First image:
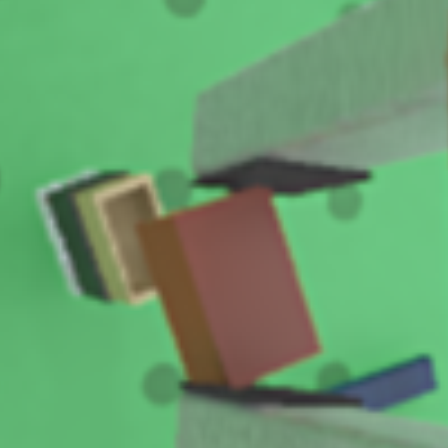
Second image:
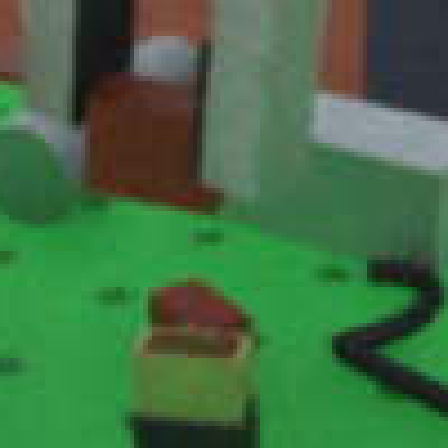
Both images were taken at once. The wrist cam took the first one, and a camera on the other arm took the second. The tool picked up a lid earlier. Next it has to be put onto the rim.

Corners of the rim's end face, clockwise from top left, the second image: x=147, y=325, x=251, y=335, x=240, y=363, x=132, y=353
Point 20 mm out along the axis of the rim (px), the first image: x=182, y=245
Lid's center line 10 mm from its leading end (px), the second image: x=163, y=134

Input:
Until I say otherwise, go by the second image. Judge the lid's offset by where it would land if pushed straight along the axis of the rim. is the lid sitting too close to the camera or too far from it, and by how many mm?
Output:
too far from the camera, 3.2 mm
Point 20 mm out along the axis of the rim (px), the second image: x=188, y=242
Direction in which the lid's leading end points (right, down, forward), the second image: [-0.13, 0.90, 0.42]
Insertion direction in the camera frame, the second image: [-0.04, 0.92, 0.40]
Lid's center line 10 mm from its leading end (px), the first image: x=230, y=287
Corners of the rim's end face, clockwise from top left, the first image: x=93, y=194, x=148, y=173, x=186, y=283, x=132, y=305
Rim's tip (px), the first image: x=140, y=239
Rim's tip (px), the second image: x=192, y=344

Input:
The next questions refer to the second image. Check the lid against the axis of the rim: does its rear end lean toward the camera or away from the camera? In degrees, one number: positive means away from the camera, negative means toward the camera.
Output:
-3
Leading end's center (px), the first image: x=202, y=288
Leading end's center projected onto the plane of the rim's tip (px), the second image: x=167, y=336
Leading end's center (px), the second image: x=160, y=189

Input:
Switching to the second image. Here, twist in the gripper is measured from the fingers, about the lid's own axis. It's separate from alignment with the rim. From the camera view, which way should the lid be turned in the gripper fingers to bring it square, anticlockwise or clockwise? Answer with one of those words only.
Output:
clockwise

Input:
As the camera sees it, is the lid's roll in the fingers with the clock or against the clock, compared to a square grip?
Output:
against the clock

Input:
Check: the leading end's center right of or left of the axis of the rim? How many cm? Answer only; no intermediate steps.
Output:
0.45 cm left

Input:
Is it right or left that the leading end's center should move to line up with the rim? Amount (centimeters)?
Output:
0.45 cm right
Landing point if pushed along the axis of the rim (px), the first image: x=140, y=273
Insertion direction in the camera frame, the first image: [-0.43, -0.11, 0.90]

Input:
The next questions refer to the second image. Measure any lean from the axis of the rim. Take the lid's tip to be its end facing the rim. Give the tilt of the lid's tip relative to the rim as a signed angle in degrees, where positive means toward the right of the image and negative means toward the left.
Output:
-5°

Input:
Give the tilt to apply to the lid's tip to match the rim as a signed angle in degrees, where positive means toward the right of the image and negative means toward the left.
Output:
+5°

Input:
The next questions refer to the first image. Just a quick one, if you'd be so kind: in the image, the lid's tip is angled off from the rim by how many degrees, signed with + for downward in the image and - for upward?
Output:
+5°

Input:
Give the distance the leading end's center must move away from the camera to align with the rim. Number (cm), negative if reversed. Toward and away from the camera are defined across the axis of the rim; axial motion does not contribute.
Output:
-0.10
